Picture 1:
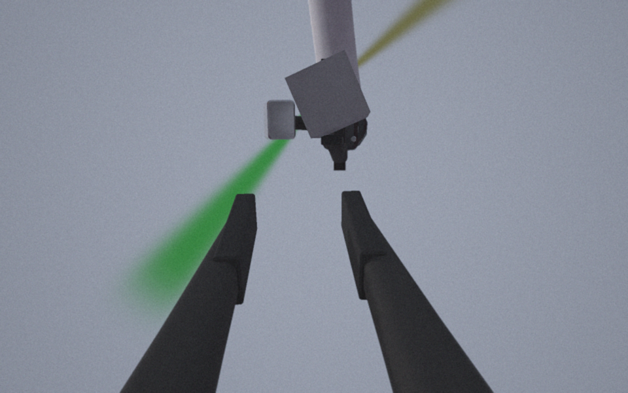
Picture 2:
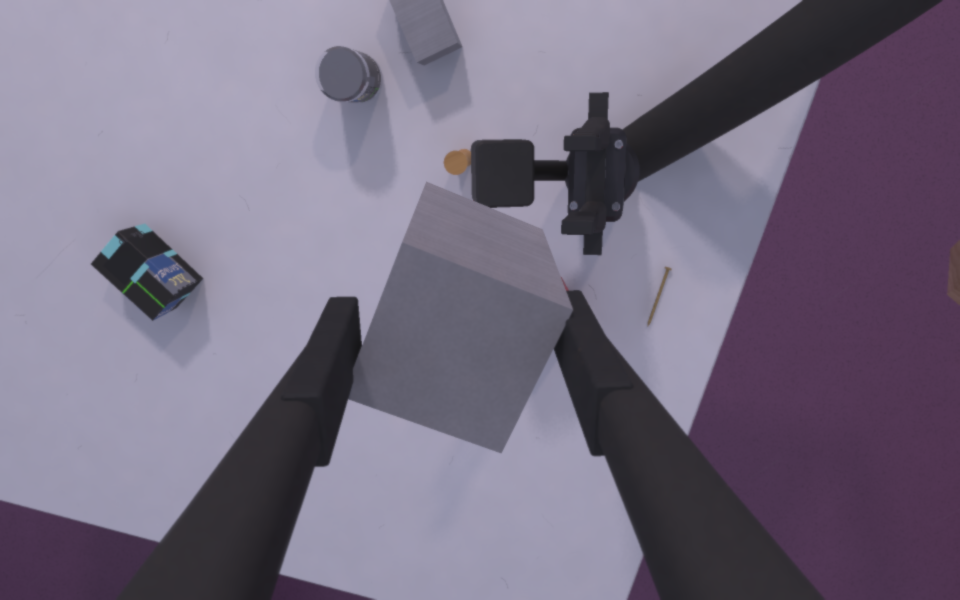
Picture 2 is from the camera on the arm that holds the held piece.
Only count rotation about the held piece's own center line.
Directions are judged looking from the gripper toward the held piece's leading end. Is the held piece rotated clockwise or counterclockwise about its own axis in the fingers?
Clockwise

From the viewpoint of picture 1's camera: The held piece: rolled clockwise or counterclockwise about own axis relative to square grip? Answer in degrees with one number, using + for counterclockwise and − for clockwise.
23.3

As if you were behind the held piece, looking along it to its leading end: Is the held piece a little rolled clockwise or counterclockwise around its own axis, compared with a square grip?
Clockwise

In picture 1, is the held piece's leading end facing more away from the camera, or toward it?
Toward

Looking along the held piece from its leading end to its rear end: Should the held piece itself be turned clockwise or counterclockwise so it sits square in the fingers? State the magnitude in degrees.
Clockwise, 23.3 deg
